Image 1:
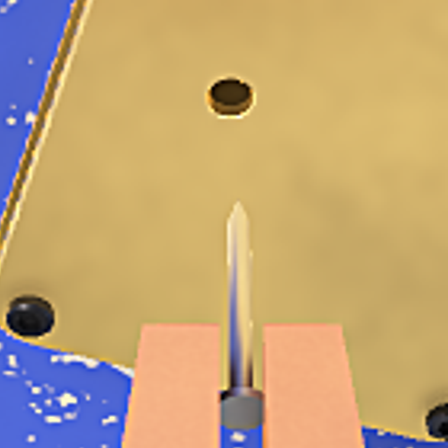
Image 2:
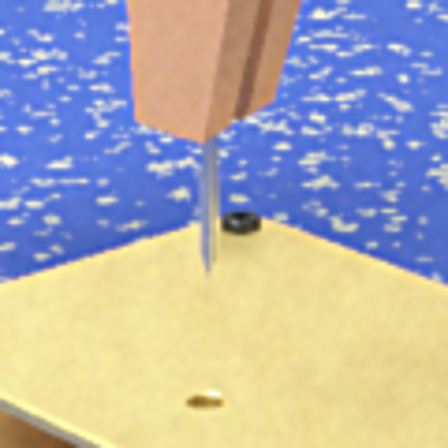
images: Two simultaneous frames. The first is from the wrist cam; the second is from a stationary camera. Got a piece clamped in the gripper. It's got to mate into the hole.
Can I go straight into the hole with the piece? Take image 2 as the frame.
Yes. It's lined up and straight, so slide it straight in.
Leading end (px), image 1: (238, 201)
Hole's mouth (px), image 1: (230, 98)
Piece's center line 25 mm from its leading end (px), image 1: (241, 398)
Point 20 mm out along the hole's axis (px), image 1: (231, 227)
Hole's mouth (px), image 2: (205, 401)
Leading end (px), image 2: (208, 279)
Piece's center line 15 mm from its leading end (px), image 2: (209, 159)
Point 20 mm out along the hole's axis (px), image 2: (201, 245)
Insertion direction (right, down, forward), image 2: [0.02, 0.90, 0.44]
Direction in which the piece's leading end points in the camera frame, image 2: [-0.01, 0.89, 0.45]
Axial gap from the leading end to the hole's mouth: 15.6 mm
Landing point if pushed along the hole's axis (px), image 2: (211, 400)
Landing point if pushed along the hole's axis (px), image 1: (237, 102)
